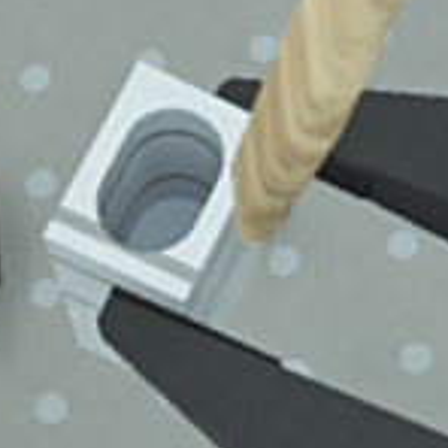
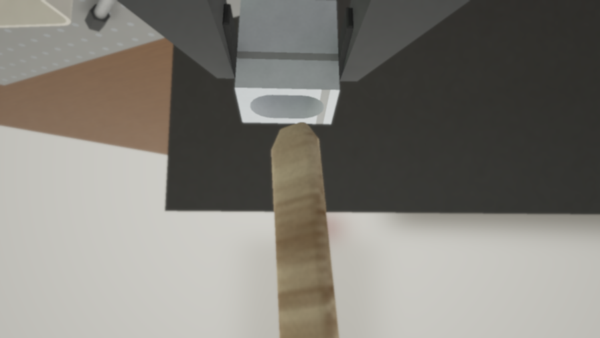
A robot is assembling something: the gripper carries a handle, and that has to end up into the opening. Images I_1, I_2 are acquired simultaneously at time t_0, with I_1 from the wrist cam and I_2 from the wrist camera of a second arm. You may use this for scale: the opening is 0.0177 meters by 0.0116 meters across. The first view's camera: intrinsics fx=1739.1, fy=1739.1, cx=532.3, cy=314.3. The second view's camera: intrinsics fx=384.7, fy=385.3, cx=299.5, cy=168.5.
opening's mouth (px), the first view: (161, 179)
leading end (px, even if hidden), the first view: (249, 204)
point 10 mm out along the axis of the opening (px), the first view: (158, 150)
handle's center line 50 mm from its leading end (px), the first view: (308, 88)
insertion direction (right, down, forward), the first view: [-0.18, 0.23, 0.96]
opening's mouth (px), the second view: (287, 107)
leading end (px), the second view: (293, 128)
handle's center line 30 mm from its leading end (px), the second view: (304, 279)
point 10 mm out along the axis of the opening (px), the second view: (286, 146)
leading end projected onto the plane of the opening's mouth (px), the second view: (293, 82)
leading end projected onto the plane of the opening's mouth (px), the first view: (246, 232)
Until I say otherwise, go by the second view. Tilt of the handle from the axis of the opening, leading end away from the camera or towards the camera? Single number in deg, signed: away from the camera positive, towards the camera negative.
6
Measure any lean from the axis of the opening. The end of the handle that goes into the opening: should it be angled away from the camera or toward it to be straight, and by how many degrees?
Toward the camera, 6°
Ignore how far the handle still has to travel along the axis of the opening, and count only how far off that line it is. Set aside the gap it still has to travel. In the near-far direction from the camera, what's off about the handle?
It's too near the camera.
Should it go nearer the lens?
No
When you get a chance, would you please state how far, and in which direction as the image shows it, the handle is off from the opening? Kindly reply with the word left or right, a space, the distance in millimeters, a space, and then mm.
right 1 mm
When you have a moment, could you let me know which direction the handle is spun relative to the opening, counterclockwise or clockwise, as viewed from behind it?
Counterclockwise
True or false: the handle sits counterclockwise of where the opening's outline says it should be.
True.
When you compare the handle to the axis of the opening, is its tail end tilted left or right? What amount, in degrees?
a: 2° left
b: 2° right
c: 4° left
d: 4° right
d
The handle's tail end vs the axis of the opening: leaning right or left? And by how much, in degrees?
right, 4°
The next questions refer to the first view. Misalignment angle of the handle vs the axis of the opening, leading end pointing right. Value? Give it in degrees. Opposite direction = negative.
-4
